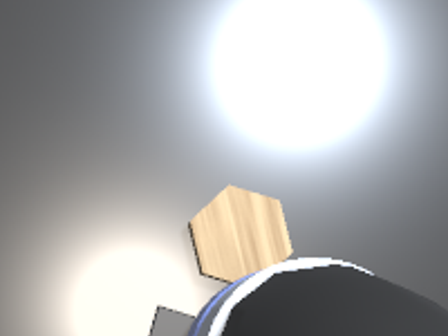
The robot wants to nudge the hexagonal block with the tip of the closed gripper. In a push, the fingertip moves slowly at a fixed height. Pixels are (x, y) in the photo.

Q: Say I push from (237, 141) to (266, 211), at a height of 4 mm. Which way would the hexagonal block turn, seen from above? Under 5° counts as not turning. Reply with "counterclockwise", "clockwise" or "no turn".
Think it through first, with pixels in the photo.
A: In the photo, it goes mostly down.
The center of mass is at (239, 237).
The push's line passes right of the center of mass.
Pushing down, right of the center of mass, turns it clockwise.
Answer: clockwise
